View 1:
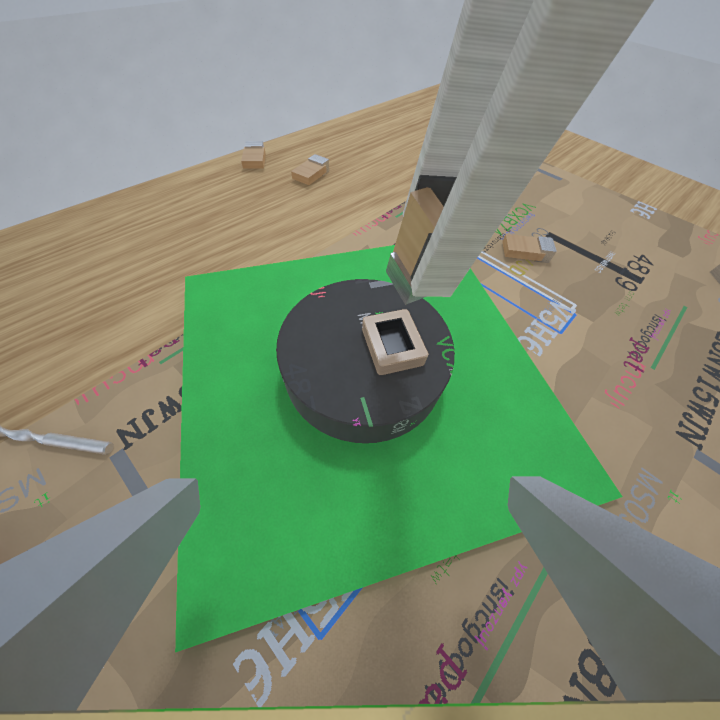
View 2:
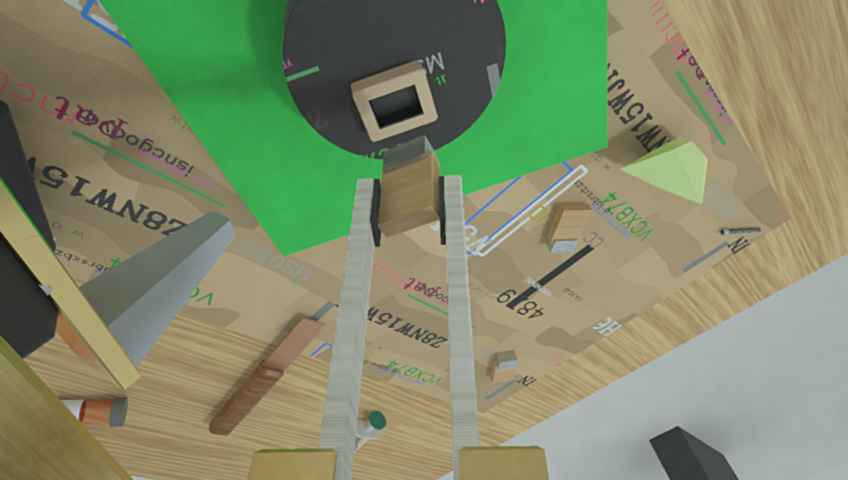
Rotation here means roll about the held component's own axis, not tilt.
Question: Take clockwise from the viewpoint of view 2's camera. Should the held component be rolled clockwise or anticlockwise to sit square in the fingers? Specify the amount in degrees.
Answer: 23 degrees clockwise
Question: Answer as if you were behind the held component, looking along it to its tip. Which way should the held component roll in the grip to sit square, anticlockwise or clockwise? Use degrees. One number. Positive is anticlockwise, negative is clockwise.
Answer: -23
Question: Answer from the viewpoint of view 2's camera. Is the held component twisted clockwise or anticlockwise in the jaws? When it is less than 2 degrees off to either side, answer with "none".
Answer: anticlockwise
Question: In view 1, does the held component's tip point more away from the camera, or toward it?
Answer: away
